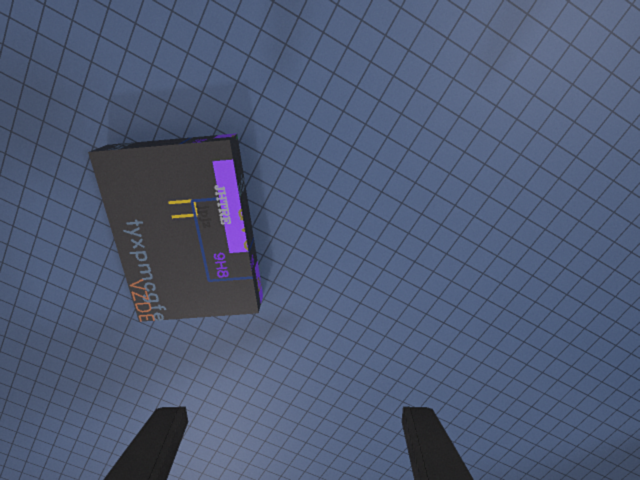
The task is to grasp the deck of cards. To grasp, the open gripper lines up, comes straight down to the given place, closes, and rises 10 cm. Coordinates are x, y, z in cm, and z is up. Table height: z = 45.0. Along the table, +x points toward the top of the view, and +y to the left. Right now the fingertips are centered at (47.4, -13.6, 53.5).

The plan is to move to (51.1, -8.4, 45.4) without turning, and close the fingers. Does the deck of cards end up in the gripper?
Yes.

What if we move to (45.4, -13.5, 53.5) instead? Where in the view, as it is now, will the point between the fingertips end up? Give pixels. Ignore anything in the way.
(291, 454)

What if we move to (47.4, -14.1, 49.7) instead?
(311, 346)
